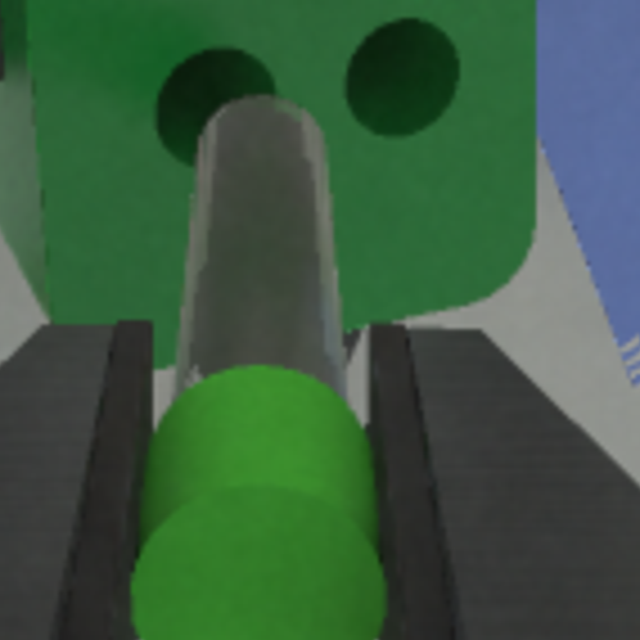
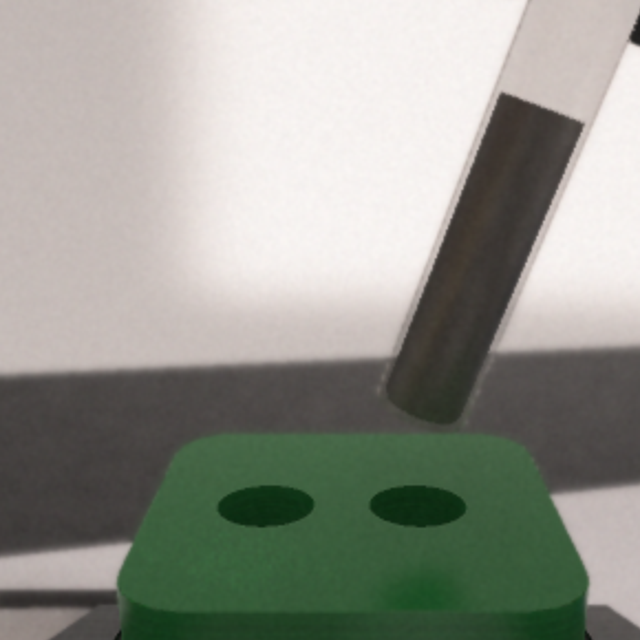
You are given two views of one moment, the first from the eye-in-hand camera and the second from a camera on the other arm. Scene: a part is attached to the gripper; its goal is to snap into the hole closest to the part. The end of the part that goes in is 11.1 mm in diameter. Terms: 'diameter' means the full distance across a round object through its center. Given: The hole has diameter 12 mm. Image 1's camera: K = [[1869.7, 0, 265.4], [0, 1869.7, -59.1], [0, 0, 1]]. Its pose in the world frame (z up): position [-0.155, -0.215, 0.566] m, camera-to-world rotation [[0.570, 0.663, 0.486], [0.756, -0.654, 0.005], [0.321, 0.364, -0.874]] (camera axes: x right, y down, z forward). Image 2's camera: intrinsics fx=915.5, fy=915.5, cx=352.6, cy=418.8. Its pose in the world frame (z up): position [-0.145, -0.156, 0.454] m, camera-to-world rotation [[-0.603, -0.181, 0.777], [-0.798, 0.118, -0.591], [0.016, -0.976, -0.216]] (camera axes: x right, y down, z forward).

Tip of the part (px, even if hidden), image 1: [262, 152]
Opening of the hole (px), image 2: [417, 505]
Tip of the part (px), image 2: [418, 413]
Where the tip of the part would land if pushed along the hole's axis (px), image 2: [416, 505]
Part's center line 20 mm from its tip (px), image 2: [483, 254]
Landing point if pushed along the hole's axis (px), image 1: [218, 107]
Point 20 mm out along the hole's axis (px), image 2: [421, 347]
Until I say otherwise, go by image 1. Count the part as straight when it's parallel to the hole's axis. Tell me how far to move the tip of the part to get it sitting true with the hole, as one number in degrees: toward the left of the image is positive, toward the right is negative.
20°
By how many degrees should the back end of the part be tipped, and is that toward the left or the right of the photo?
20°, toward the right.
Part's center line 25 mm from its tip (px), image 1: [261, 273]
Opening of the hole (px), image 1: [217, 108]
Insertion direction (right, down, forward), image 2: [0.00, 0.94, 0.34]
